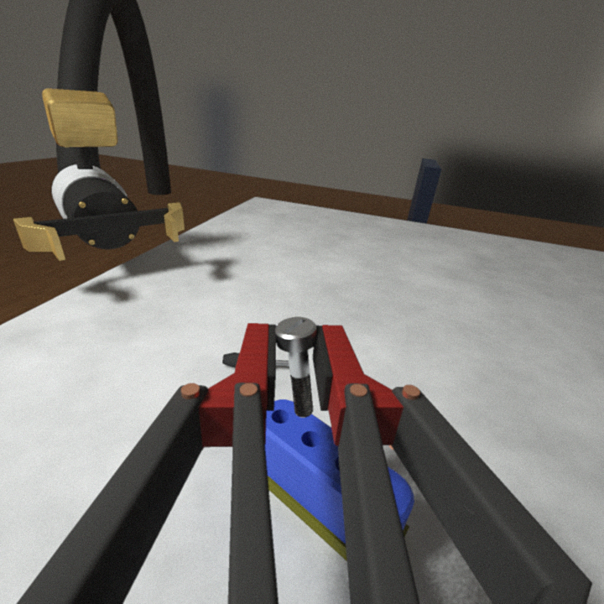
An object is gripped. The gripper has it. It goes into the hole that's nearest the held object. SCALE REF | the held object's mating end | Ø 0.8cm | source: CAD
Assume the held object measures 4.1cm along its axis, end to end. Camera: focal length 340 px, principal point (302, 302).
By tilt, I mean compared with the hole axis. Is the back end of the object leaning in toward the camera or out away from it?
away

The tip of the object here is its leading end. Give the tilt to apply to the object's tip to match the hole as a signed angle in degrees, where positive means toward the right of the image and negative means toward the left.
-10°

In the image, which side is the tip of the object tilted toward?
Right

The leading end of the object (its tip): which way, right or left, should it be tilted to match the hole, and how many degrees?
Left, 10°

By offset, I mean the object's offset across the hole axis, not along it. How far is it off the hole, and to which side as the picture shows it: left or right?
4.5 mm to the left

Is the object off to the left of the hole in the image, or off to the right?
It's off to the left.

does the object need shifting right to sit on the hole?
yes

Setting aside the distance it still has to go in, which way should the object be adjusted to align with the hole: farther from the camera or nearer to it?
Farther
